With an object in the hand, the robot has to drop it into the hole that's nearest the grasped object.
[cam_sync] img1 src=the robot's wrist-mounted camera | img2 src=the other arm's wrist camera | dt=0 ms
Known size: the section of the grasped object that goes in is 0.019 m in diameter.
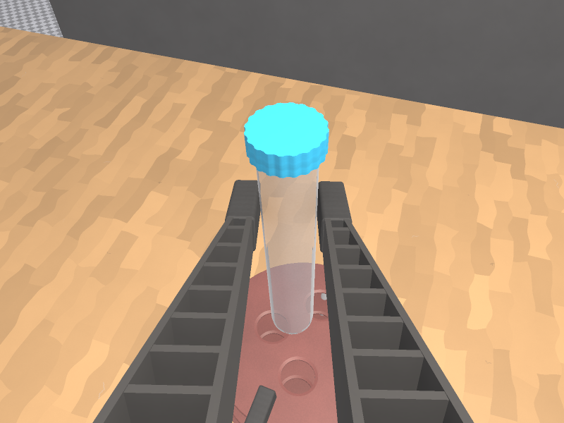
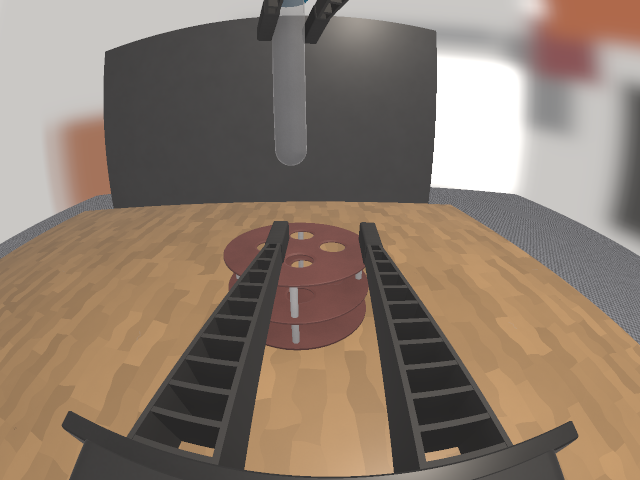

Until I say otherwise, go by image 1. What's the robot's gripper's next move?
Shift the object 4.2 mm to the right. Then push it straight in.
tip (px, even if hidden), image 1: x=292, y=322
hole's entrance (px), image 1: x=297, y=375
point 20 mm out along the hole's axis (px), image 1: x=298, y=361
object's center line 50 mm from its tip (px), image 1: x=290, y=261
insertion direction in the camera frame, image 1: [0.00, 0.66, 0.75]
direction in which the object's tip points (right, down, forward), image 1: [0.03, 0.66, 0.75]
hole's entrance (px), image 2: x=299, y=259
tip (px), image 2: x=291, y=165
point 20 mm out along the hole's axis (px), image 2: x=299, y=232
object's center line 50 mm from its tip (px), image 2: x=289, y=83
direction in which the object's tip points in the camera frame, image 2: [0.02, 0.92, 0.39]
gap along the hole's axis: 63.8 mm
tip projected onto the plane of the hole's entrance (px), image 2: x=293, y=260
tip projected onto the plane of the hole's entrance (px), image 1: x=290, y=375
